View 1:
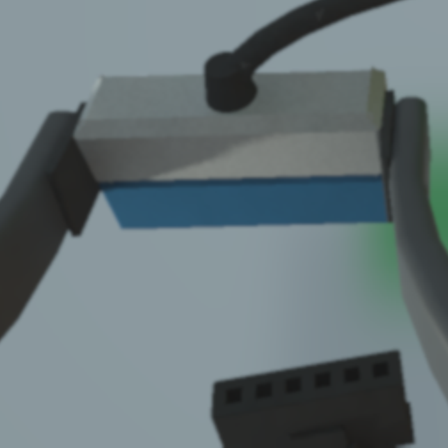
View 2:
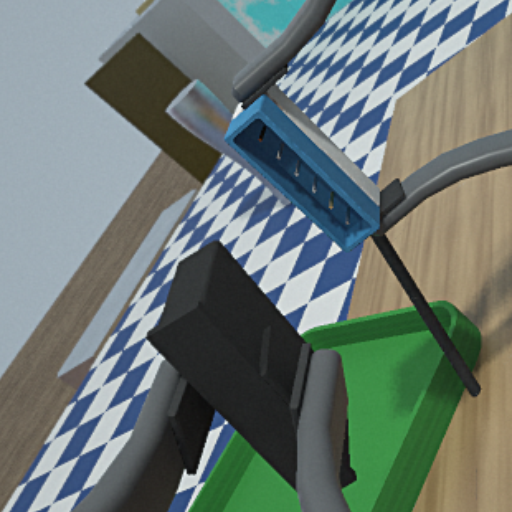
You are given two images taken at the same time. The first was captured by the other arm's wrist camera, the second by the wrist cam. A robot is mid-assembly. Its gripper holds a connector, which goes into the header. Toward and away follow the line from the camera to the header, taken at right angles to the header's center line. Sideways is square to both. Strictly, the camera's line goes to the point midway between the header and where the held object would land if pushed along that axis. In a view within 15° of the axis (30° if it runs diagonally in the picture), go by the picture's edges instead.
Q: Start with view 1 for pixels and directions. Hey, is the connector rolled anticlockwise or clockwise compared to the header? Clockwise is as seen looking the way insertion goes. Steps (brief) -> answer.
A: Across its leading end, its midline runs from [211, 399] to [402, 365]
Matched to the header, that would run from [213, 385] to [402, 379]
So it's rolled about 9° clockwise
Answer: Clockwise
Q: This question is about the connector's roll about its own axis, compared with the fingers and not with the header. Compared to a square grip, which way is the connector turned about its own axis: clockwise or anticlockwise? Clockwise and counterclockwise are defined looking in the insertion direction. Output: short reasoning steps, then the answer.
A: Across its leading end, its midline runs from [211, 399] to [402, 365]
Square in the fingers, that would run from [219, 439] to [387, 330]
So it's rolled about 27° anticlockwise
Answer: Anticlockwise
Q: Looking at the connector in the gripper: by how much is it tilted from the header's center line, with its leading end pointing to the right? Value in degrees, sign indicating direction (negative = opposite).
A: 2
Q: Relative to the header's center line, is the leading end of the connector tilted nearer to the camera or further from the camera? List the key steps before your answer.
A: Leading end at [308, 382]
20 mm back along its center line: [320, 431]
If it were straight, that would be at [321, 423]
The difference has a component of 6.8 px nearer to the camera
At about 4.33 px/mm, that's 6.8 / 4.33 = 1.6 mm
Its back end leans asin(1.6 / 20) = 5° that way, so its leading end points further from the camera
Answer: Further
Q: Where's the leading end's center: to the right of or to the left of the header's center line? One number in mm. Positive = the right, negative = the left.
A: -2.5
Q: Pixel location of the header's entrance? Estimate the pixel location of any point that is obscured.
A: [263, 196]
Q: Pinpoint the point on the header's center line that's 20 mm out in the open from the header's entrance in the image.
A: [284, 265]
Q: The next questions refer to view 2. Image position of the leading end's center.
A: [267, 330]
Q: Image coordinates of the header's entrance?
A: [304, 185]
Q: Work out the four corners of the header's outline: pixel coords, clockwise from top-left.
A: [231, 140], [258, 116], [373, 227], [347, 248]
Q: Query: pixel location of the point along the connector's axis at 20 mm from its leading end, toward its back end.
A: [260, 397]
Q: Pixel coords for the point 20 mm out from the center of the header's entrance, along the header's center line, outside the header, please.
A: [298, 224]
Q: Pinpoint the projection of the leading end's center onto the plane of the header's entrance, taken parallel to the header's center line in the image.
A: [297, 177]
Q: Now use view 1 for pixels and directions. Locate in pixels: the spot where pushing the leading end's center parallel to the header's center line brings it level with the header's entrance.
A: [246, 197]
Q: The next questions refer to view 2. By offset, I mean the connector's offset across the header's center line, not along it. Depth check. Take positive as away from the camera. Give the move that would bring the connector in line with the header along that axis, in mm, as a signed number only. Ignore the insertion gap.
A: +1.7
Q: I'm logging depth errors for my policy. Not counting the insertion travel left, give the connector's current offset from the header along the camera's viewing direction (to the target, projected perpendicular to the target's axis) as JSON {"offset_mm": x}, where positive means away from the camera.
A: {"offset_mm": -1.7}
